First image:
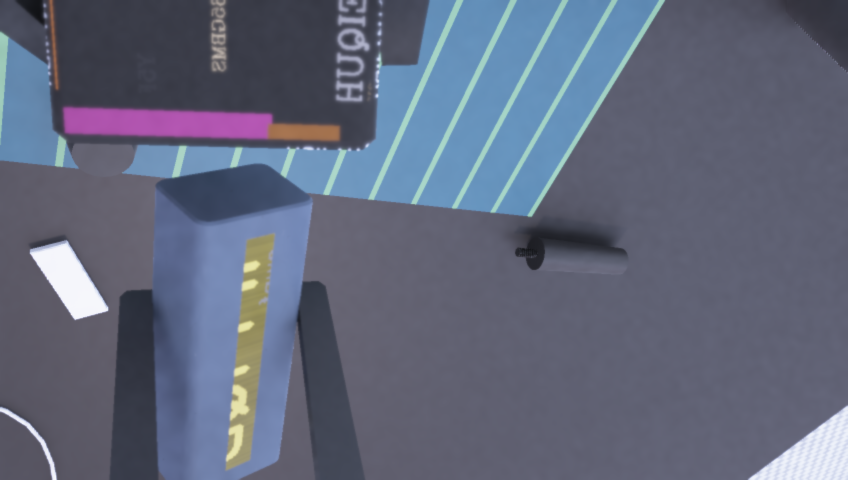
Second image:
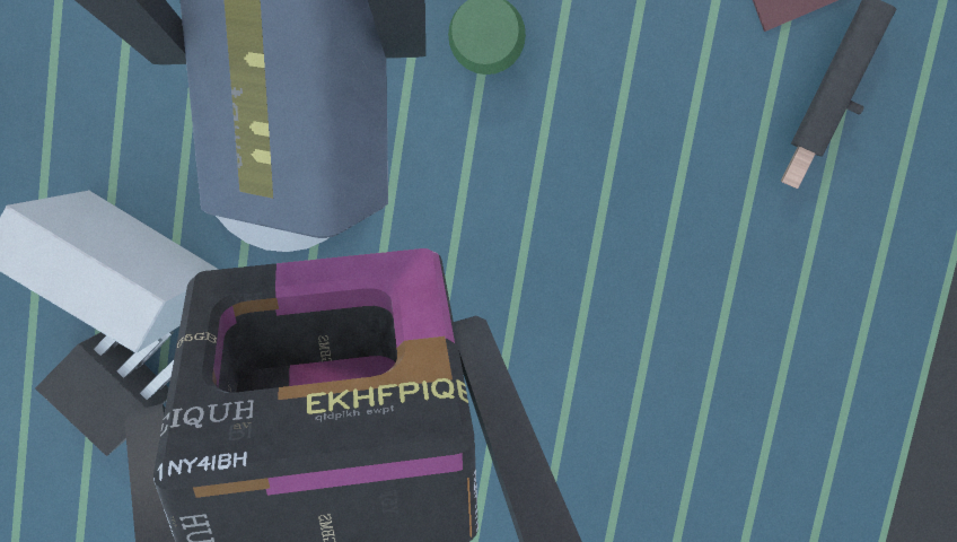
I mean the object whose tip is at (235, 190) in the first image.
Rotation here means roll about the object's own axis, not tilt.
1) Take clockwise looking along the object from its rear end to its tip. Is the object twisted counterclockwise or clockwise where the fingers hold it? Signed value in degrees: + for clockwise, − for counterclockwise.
26
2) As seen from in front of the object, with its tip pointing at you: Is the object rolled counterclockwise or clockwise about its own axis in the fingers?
counterclockwise
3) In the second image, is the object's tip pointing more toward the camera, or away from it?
away
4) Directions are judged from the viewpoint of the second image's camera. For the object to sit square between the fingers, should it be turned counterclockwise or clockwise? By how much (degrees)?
counterclockwise, 26°
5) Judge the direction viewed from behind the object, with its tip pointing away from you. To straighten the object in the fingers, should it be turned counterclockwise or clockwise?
counterclockwise
